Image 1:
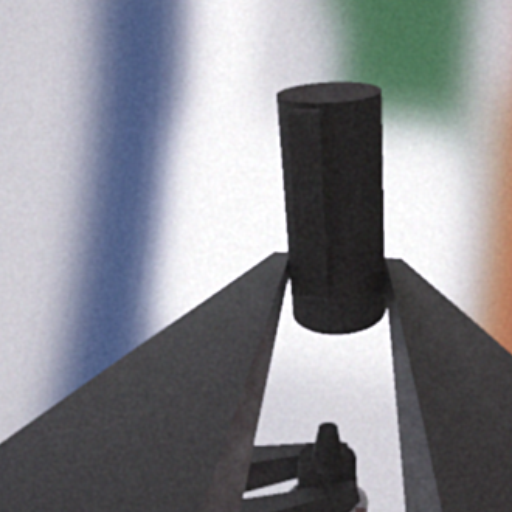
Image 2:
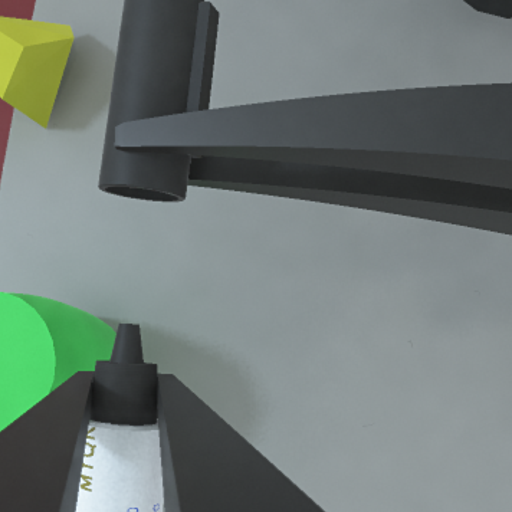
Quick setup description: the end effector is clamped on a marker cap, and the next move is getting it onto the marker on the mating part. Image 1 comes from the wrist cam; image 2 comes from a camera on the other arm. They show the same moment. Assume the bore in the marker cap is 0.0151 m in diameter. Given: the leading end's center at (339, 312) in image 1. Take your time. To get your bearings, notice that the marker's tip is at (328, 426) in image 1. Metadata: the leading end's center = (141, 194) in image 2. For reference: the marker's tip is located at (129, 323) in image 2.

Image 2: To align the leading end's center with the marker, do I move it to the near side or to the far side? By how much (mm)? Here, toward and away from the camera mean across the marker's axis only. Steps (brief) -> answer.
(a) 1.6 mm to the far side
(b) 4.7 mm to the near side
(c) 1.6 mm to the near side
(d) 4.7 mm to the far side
Image 2: leading end at (141, 194), marker at (129, 323)
Image 1: leading end at (339, 312), marker at (328, 426)
Let g be the gap along the axis, d the offset away from image 2's camera, and s the offset to the right in image 2
s ≈ 1.0 mm
In image 2 it looks 26.3 mm out along the axis: 1.0 g - 0.01 d = 26.3
In image 1 it looks 1.7 mm across the axis (right is positive): 1.0 d + 0.1 s = 1.7
Solving: g = 26.3 mm, d = 1.6 mm
Final answer: c
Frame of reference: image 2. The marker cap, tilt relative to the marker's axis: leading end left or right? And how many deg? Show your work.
Leading end at (141, 194)
30 mm back along its center line: (159, 55)
If it were straight, that would be at (148, 57)
The difference has a component of 10.8 px right
At about 4.79 px/mm, that's 10.8 / 4.79 = 2.3 mm
Its tail end leans asin(2.3 / 30) = 4° that way, so its leading end points left
Final answer: Left, 4 deg
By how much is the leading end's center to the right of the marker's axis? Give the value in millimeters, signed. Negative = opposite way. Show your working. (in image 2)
Leading end at (141, 194), marker at (129, 323)
Gap along the axis ≈ 26.3 mm
Pushed straight on, it lands at (134, 324)
Its miss has a component of 5.0 px right
Scale that way ≈ 5.05 px/mm
Offset = 5.0 / 5.05 = 1.0 mm
Final answer: 1.0
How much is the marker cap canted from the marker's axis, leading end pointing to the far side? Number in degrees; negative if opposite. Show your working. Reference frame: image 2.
Leading end at (141, 194)
30 mm back along its center line: (159, 55)
If it were straight, that would be at (148, 57)
The difference has a component of 3.6 px to the near side
At about 1.85 px/mm, that's 3.6 / 1.85 = 1.9 mm
Its tail end leans asin(1.9 / 30) = 4° that way, so its leading end points to the far side
Final answer: 4
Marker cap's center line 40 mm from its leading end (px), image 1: (329, 103)
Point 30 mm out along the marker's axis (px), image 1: (330, 293)
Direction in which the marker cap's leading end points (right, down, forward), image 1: [0.05, 0.92, 0.38]
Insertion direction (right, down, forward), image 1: [-0.01, 0.95, 0.31]
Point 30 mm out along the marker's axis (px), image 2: (137, 174)
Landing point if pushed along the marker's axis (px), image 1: (336, 429)
